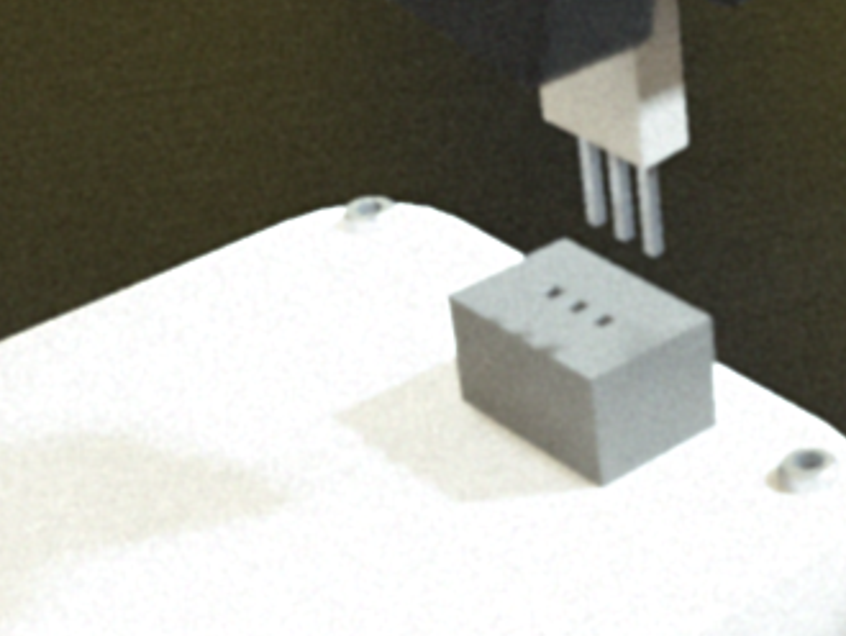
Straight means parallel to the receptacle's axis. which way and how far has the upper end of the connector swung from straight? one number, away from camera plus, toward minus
-5°
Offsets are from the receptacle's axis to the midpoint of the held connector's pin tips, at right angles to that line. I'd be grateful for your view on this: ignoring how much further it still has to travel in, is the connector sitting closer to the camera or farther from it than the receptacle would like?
closer
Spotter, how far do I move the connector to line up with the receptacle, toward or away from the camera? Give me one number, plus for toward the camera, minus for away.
-2.8 mm
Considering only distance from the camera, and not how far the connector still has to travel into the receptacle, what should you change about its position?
Move it farther from the camera
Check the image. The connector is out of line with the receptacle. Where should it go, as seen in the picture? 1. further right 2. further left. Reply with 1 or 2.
2
